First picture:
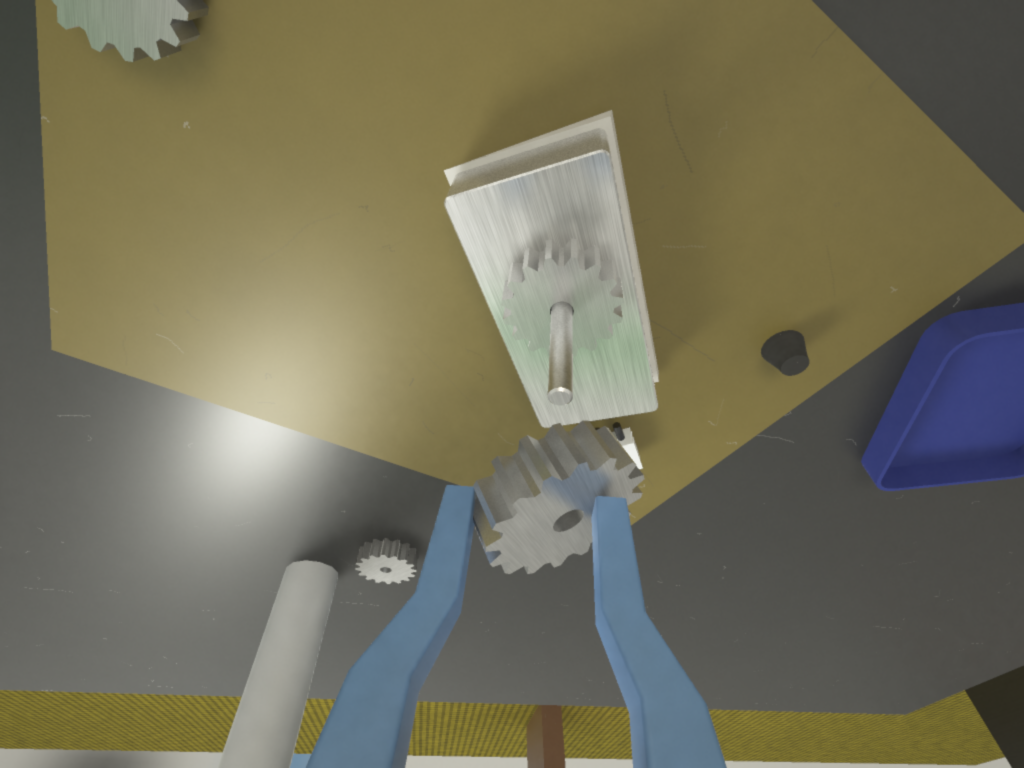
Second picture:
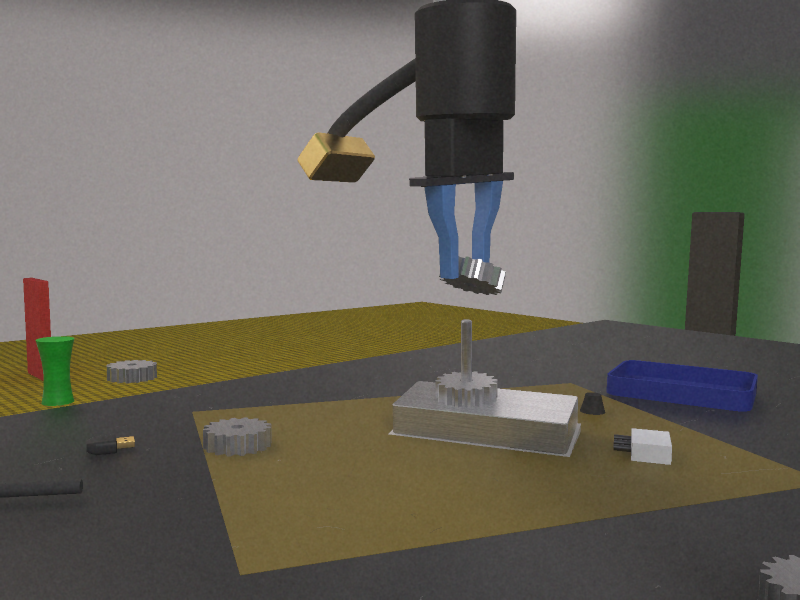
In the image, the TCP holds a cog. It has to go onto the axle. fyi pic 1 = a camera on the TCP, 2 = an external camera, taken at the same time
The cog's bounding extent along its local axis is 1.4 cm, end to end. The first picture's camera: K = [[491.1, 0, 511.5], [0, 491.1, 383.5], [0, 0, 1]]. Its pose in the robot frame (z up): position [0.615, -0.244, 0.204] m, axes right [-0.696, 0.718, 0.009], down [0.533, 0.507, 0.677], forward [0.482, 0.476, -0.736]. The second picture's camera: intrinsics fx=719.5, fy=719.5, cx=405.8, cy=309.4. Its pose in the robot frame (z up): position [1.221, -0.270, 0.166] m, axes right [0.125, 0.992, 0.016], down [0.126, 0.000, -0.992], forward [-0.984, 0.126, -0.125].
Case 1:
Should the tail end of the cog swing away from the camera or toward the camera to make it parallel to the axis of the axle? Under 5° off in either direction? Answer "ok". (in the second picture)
toward
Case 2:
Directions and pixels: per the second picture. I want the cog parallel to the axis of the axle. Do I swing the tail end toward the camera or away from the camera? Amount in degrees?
toward, 25°
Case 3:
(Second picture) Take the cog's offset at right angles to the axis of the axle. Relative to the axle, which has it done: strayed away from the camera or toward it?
toward
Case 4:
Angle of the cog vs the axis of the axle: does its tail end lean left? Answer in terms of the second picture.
no
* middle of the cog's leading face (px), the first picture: [545, 481]
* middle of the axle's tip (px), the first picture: [560, 398]
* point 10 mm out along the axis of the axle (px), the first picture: [559, 421]
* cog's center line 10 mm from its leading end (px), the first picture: [561, 508]
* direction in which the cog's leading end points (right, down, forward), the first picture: [-0.39, -0.62, 0.68]
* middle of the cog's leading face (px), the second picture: [470, 284]
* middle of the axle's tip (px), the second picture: [466, 320]
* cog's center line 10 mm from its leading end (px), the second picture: [473, 272]
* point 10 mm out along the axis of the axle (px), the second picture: [466, 307]
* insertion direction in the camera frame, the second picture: [0.02, 0.98, 0.22]
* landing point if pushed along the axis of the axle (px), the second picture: [470, 322]
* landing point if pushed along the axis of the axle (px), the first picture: [548, 409]
